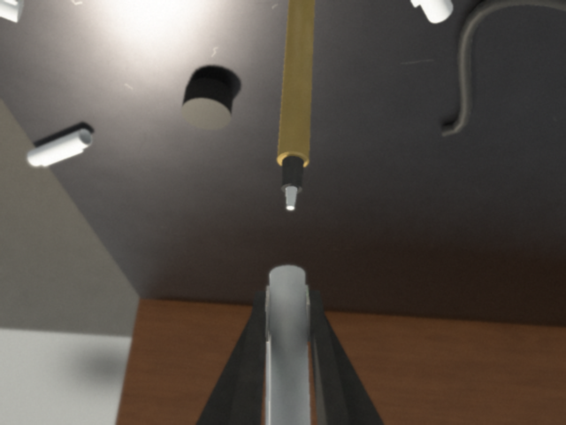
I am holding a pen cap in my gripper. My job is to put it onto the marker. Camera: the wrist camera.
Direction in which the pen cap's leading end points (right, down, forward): [-0.01, -0.84, 0.55]
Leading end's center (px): [287, 272]
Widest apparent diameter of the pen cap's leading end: 35 px
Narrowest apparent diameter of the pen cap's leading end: 16 px
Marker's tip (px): [290, 208]
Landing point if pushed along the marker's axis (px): [290, 211]
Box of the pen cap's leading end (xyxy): [270, 264, 304, 280]
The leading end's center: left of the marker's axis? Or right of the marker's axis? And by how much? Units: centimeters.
0.01 cm right
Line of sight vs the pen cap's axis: 64 deg
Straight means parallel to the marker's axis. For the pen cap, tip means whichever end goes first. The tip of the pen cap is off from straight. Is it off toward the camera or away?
away
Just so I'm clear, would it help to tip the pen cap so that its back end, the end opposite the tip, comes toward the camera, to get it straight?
No
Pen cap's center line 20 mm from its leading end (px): [288, 338]
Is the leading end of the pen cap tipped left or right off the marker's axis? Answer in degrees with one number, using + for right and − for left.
-4
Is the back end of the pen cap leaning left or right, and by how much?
Right, 4°
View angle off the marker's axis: 62 deg
